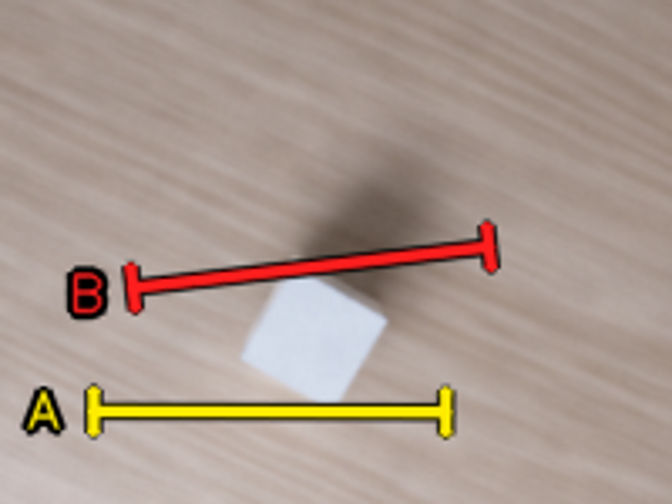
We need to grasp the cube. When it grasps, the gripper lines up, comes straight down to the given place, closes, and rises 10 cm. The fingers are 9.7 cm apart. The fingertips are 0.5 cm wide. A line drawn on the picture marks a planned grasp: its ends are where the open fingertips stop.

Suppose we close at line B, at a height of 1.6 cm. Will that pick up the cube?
No.
